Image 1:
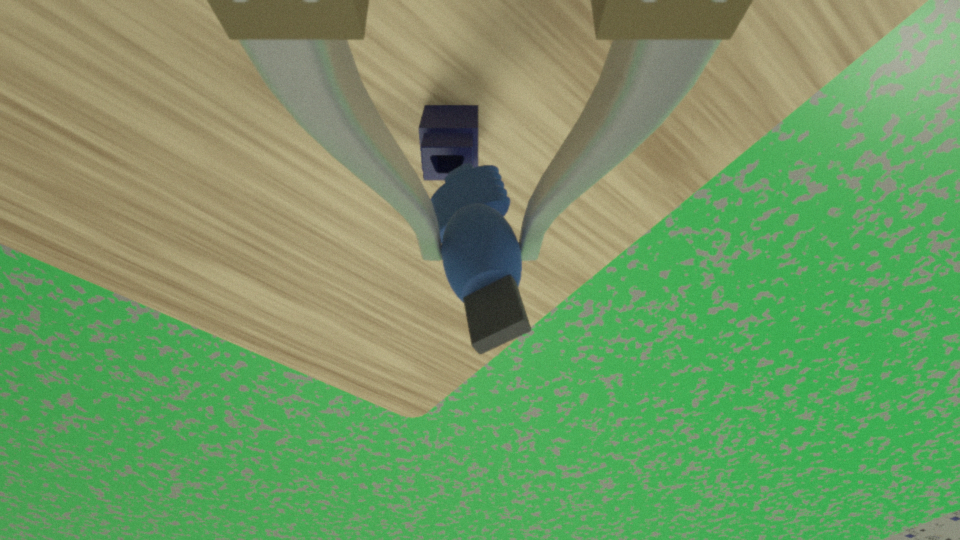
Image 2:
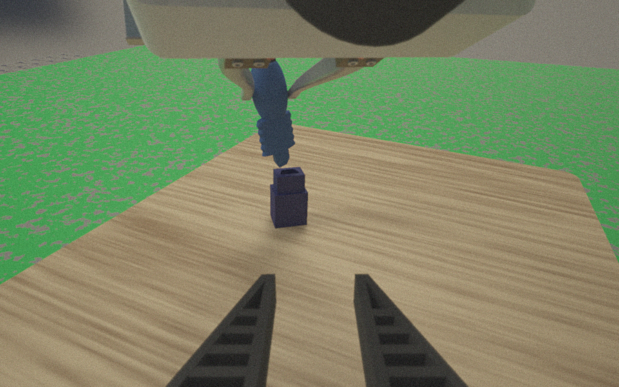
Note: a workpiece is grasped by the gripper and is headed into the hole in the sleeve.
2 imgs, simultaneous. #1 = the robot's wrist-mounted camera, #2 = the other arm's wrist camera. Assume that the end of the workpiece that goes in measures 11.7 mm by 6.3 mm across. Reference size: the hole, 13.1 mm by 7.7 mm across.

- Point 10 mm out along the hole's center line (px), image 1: (445,176)
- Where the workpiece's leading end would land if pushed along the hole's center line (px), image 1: (460,165)
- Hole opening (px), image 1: (447,164)
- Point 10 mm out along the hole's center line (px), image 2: (289,158)
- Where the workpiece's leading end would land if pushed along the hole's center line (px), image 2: (281,171)
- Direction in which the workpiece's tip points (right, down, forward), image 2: [0.11, 0.87, 0.49]
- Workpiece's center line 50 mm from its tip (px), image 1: (480,252)
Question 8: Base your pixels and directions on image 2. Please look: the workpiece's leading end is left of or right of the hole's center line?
Left
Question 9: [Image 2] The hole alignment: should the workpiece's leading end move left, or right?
Right
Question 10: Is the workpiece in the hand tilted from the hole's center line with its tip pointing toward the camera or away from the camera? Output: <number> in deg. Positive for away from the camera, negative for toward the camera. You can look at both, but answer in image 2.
0
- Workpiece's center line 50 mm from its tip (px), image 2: (269,91)
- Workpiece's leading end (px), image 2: (281,165)
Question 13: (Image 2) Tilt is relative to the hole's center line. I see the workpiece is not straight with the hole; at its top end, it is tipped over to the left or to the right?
It is tipped to the left.
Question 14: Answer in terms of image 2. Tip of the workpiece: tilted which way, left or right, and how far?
9° to the right
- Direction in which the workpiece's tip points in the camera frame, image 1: [-0.15, -0.64, 0.76]
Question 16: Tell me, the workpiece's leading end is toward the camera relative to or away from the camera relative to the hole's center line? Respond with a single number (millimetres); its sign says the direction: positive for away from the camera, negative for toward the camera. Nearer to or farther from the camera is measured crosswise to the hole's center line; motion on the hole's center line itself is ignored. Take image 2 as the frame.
-0.5
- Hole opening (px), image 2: (289,171)
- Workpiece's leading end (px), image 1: (459,171)
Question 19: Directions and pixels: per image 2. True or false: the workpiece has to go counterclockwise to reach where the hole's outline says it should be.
False.
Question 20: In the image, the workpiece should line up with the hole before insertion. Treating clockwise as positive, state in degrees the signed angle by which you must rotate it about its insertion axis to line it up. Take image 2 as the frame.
+28°
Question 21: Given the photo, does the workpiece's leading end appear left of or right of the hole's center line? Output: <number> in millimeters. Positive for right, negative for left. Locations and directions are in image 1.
5.0
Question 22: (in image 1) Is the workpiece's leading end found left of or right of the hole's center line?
Right
